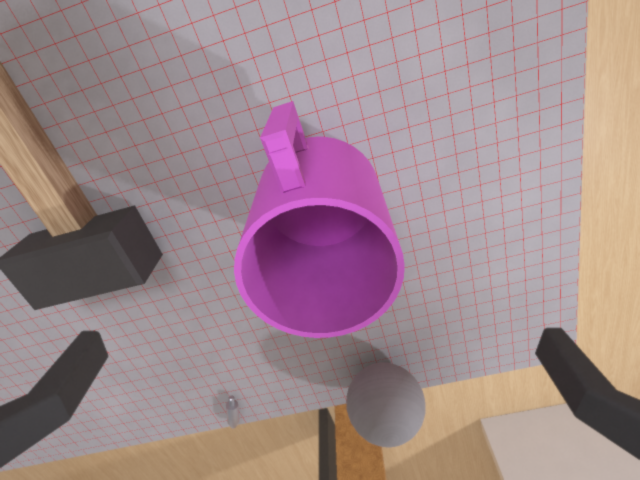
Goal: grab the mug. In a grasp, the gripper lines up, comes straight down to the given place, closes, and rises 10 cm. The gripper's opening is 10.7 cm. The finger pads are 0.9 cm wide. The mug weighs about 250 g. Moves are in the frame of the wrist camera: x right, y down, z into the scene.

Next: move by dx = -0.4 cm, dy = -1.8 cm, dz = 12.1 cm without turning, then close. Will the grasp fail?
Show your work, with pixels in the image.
Open fingertips: (216, 254) and (411, 253)
Their height above the table: 7.2 cm
Way in: clear.
The fingers overlap it by 2.3 cm from their tips.
Width at the pads: 8.2 cm
Once gripped, the pads press on it head-on.
Weight: about 250 g
Center of mass: (316, 214), 0.9 cm horizontally from the middle of where it's gripped
The pads can hold that.
Answer: No.
